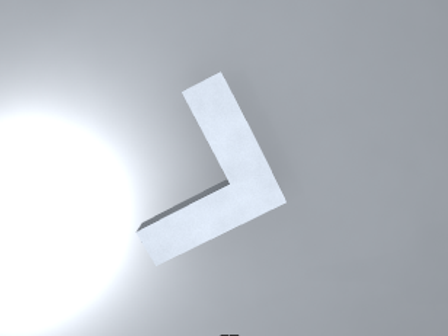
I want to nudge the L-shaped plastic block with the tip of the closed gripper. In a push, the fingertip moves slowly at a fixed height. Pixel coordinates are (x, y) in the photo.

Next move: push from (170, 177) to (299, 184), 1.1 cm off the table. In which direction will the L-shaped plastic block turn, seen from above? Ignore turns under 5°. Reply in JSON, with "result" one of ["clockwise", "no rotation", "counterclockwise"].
{"result": "clockwise"}
